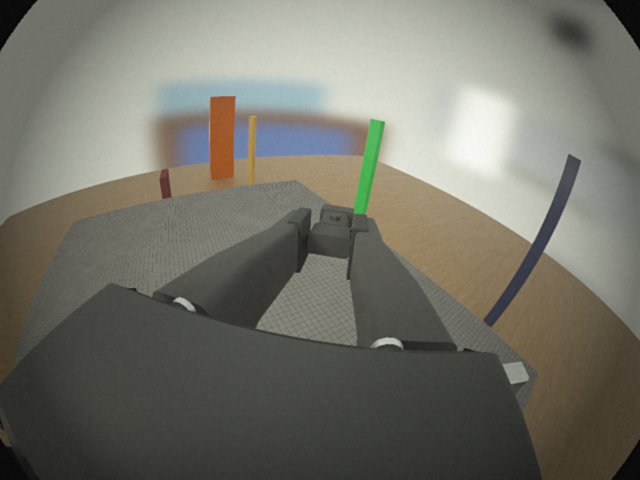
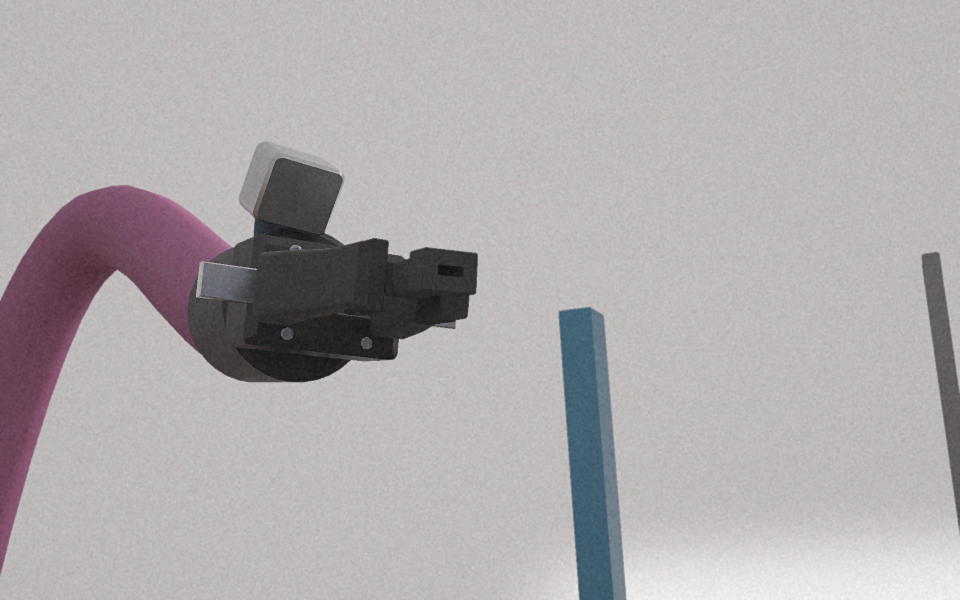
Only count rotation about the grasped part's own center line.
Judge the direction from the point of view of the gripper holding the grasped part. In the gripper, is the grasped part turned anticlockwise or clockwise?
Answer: Clockwise
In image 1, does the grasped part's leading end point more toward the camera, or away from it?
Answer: Away
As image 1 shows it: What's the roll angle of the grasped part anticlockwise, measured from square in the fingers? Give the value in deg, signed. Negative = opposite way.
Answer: -2
